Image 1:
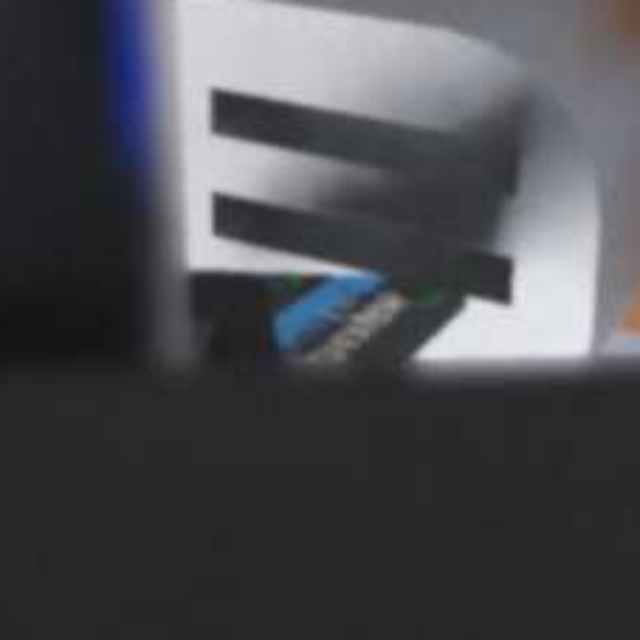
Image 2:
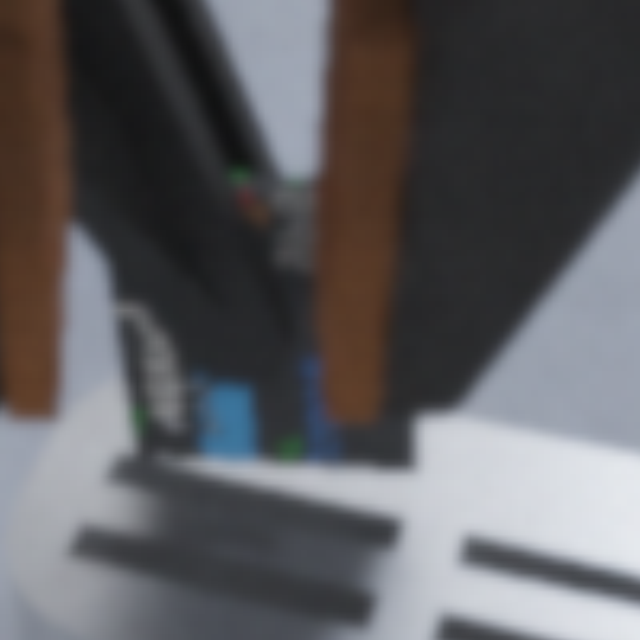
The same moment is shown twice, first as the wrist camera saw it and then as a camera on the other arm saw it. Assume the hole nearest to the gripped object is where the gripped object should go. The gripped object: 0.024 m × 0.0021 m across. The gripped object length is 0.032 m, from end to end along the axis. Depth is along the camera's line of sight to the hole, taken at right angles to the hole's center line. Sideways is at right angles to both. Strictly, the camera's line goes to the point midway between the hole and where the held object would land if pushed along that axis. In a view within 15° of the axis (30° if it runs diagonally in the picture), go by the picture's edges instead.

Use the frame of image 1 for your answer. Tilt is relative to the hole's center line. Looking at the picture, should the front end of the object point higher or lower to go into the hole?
higher
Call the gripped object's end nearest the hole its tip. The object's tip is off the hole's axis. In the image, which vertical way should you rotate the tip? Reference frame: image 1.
Up
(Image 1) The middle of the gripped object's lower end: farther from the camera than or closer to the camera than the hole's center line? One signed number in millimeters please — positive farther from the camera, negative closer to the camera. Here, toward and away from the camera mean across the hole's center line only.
2
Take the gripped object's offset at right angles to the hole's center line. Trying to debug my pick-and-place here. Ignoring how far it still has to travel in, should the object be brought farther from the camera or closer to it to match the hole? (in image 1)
Closer
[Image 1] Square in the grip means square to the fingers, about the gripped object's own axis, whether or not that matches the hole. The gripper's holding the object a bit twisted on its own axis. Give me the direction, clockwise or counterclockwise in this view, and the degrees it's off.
Counterclockwise, 8°
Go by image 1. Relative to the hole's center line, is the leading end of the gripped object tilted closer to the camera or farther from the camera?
farther
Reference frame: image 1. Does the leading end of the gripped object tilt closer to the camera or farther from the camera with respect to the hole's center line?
farther
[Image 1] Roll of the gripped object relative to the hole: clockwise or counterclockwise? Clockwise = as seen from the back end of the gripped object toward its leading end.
counterclockwise
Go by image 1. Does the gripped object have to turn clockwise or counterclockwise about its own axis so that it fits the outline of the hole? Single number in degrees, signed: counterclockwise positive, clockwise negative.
-10
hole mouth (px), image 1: (355, 246)
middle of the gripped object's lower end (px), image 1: (319, 286)
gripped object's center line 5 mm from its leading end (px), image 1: (290, 307)
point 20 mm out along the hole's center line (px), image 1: (221, 365)
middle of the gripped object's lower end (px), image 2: (276, 457)
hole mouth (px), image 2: (253, 499)
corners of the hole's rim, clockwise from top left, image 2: (118, 450), (408, 517), (396, 552), (101, 482)
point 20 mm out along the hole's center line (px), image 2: (255, 322)
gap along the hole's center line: 3 mm
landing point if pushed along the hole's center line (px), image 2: (275, 485)
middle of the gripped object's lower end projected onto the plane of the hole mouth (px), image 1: (339, 268)
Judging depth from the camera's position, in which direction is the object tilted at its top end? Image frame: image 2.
Toward the camera's position
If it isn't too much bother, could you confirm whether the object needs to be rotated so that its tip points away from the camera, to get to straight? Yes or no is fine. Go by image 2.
No
